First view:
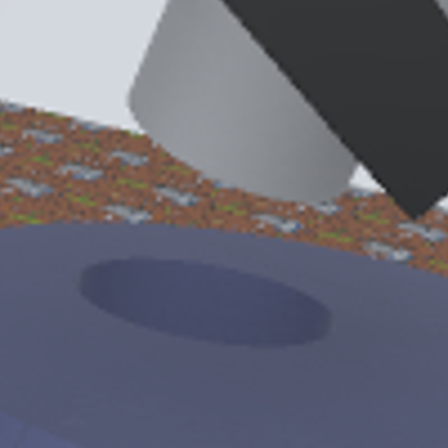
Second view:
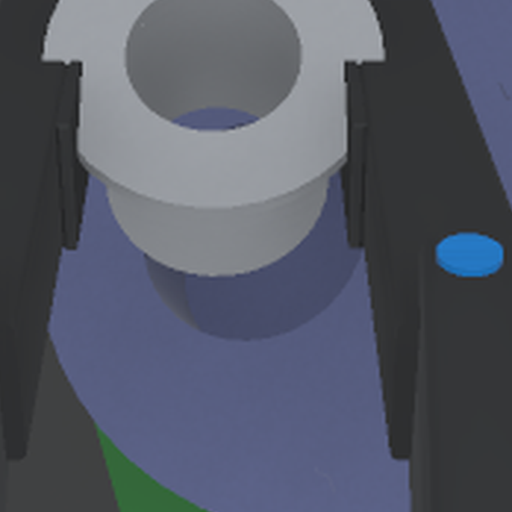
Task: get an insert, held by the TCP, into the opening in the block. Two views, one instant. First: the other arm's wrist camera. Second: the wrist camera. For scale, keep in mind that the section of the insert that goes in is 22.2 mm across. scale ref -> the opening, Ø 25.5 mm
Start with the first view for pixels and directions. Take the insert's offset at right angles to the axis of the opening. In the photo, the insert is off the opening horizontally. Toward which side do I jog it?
The left side

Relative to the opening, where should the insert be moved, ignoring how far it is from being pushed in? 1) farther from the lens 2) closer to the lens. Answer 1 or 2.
1

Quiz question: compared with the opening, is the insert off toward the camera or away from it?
Toward it

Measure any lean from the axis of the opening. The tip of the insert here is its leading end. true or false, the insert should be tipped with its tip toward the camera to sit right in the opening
true

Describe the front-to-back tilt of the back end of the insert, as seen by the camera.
Leaning toward the camera

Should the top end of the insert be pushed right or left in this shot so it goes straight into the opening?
Left.
